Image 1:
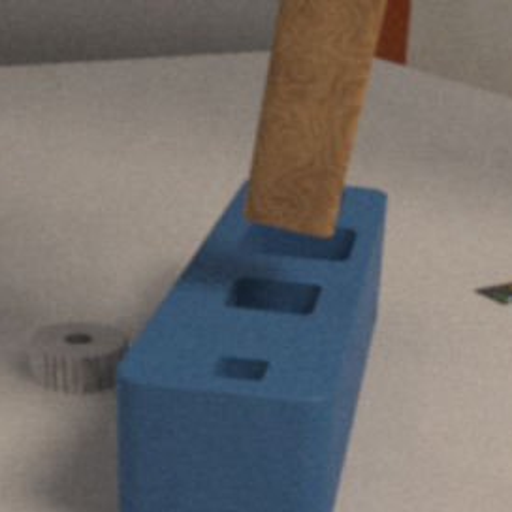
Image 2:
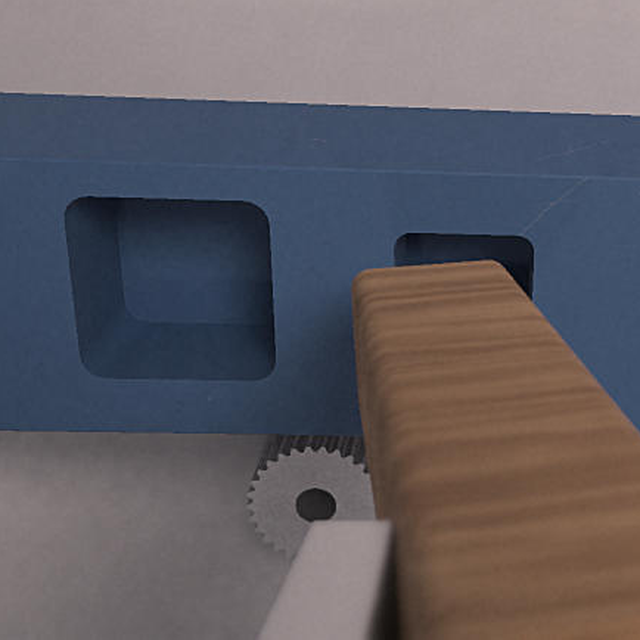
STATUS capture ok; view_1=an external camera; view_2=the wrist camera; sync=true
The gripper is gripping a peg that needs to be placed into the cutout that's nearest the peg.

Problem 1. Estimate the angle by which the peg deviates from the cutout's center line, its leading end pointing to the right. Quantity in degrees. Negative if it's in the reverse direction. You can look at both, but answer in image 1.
-7.6
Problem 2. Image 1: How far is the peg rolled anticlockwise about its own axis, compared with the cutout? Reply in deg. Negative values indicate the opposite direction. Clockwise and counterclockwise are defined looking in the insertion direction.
2.9
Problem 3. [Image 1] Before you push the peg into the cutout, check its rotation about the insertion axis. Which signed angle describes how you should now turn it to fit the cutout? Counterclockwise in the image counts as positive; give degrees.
-2.9°
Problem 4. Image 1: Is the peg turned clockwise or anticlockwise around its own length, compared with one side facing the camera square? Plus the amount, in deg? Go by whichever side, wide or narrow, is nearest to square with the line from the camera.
clockwise, 1.2 degrees
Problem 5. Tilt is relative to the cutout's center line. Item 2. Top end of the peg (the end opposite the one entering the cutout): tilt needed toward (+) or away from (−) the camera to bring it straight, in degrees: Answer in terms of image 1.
-11.3°
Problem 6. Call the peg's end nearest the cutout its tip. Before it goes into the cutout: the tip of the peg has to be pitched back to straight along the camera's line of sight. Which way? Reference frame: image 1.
Toward the lens
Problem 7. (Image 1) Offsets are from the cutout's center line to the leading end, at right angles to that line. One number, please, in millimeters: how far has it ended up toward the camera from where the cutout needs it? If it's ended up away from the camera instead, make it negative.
-3 mm
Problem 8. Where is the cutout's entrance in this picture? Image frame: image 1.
[273, 295]
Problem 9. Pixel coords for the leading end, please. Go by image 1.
[291, 207]
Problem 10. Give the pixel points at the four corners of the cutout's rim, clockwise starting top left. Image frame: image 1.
[238, 276], [323, 285], [312, 316], [221, 306]
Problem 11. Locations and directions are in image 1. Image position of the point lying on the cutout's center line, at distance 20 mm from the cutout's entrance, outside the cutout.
[277, 222]
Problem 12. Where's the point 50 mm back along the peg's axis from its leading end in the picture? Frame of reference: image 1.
[330, 18]
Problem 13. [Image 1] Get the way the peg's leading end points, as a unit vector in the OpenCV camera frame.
[-0.21, 0.76, 0.61]
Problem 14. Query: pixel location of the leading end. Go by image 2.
[433, 339]
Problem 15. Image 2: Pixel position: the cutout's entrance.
[463, 298]
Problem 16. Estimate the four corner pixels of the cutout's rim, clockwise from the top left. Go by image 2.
[393, 232], [534, 236], [529, 361], [394, 359]
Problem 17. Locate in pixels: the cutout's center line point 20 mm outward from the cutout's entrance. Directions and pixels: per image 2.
[458, 349]
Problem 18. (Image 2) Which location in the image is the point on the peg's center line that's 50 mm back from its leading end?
[485, 466]
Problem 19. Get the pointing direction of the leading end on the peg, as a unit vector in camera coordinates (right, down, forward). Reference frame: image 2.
[-0.24, -0.19, 0.95]
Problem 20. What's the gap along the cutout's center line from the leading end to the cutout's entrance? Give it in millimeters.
23 mm
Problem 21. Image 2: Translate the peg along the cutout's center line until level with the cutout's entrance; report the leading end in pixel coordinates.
[442, 282]
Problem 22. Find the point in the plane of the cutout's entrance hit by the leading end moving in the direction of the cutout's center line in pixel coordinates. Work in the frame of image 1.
[287, 291]
